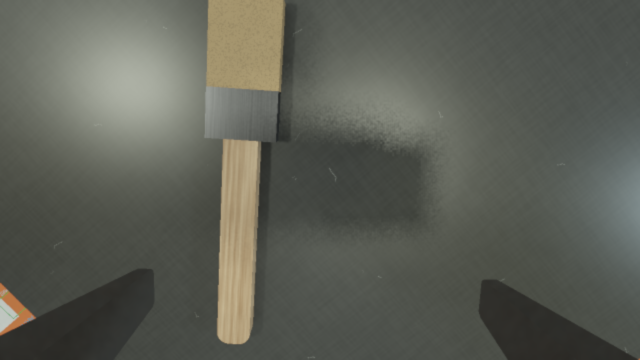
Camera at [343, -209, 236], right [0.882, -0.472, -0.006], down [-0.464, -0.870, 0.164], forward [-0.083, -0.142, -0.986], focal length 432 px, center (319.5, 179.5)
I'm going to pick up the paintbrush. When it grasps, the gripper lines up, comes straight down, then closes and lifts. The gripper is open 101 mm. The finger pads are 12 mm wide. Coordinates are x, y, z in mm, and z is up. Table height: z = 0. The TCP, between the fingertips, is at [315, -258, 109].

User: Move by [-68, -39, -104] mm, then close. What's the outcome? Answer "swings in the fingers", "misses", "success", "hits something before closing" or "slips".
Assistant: success

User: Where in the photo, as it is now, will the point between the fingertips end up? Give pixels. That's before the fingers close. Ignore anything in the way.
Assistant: [246, 323]

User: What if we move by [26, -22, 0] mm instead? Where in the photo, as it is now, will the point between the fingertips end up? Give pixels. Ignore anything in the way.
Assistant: [425, 312]

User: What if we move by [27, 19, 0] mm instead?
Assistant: [367, 198]

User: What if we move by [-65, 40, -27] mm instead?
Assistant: [111, 247]
